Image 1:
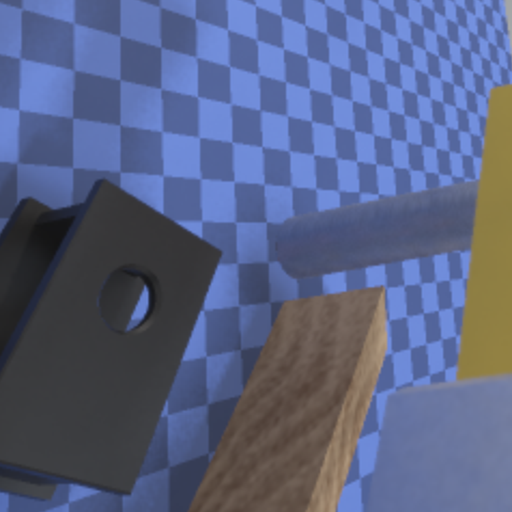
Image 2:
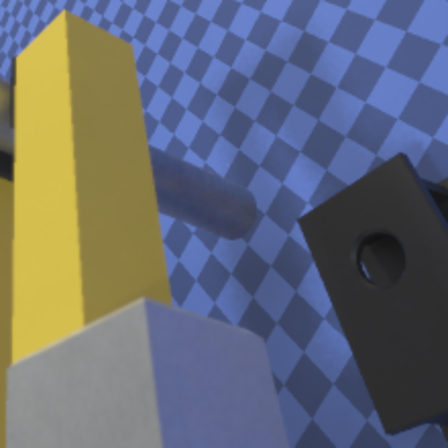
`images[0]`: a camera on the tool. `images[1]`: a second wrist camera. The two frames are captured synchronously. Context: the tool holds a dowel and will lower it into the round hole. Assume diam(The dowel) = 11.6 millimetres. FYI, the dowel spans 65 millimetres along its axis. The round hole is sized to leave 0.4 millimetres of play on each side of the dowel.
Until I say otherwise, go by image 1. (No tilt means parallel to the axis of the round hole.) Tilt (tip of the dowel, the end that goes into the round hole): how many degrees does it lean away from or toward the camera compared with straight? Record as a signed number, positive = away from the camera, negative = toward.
-5°
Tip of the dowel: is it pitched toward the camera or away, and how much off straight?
Toward, 5°
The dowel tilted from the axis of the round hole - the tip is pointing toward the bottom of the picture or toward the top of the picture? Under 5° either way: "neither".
neither
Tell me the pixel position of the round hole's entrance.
x=131, y=299
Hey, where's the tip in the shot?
x=294, y=248
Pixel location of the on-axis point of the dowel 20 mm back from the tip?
x=390, y=229
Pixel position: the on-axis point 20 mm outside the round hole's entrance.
x=207, y=285
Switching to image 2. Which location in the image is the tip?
x=236, y=213
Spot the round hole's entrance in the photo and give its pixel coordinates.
x=377, y=258
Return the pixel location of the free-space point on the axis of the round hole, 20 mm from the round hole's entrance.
x=319, y=241
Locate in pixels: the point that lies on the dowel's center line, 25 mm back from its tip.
x=149, y=177
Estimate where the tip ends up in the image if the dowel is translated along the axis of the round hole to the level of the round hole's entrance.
x=363, y=250
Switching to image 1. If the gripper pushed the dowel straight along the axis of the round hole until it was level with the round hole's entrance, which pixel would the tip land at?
x=128, y=279
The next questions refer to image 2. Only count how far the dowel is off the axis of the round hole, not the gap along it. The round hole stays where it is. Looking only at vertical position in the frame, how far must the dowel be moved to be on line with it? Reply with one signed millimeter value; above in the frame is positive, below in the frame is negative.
-1 mm
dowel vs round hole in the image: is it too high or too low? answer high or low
high
